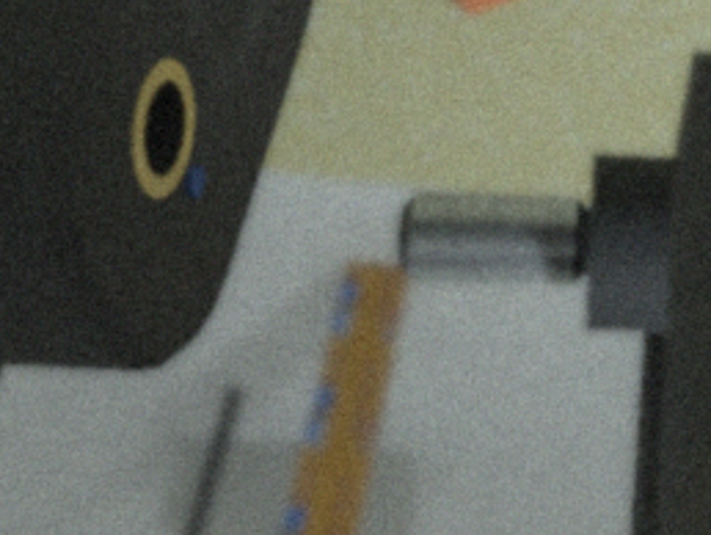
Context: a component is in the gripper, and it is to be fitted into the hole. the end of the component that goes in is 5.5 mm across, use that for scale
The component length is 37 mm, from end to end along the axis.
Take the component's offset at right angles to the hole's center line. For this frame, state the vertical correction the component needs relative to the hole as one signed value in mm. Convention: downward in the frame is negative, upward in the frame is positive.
+5.2 mm
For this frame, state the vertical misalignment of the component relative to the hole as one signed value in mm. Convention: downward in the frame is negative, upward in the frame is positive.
-5.2 mm
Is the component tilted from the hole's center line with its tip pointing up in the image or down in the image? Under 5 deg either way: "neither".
neither
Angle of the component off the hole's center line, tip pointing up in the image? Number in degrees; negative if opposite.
-2
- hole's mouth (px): (164, 128)
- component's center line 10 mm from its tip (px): (572, 240)
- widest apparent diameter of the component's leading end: 64 px
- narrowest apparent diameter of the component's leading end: 12 px
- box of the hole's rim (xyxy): [142, 79, 185, 177]
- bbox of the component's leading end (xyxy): [396, 203, 409, 267]
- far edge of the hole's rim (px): (184, 132)
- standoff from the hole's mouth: 13.9 mm
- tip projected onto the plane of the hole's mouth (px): (155, 218)
